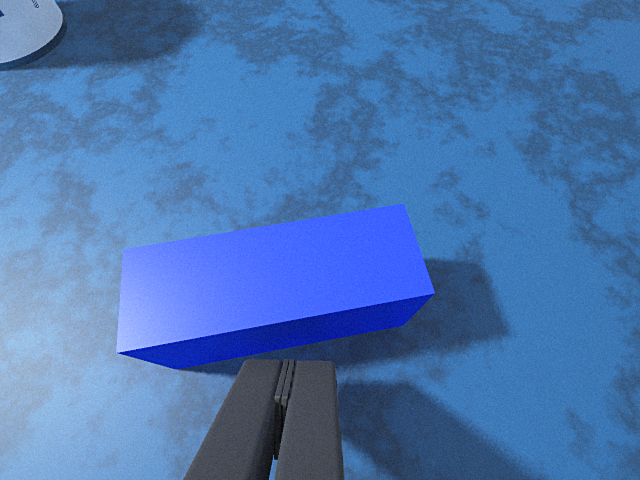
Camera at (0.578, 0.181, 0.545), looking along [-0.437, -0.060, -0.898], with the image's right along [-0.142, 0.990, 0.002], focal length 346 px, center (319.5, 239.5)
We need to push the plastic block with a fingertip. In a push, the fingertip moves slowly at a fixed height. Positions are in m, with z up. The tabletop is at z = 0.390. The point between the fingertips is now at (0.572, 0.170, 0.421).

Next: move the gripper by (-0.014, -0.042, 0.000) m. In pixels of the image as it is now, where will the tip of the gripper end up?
(180, 323)

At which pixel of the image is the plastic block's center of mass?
(281, 292)

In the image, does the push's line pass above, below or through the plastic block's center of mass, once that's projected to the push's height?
Below it

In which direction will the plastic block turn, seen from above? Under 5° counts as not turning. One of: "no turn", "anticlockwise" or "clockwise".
clockwise
